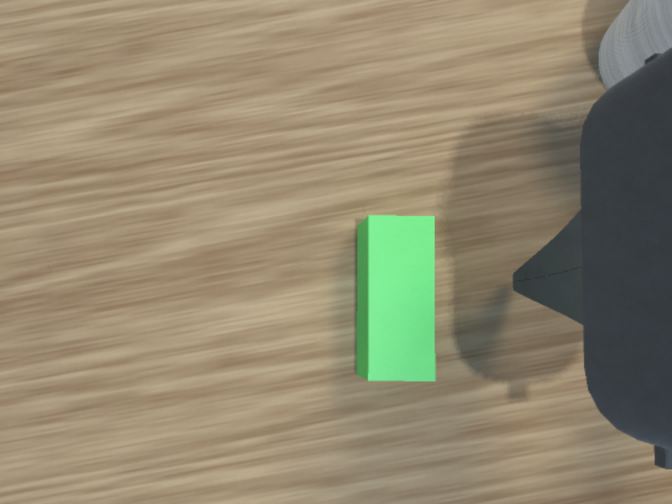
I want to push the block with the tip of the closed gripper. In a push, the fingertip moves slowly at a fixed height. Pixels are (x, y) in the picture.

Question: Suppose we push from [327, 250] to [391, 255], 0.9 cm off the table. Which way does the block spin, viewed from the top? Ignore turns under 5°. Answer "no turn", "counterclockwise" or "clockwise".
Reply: clockwise
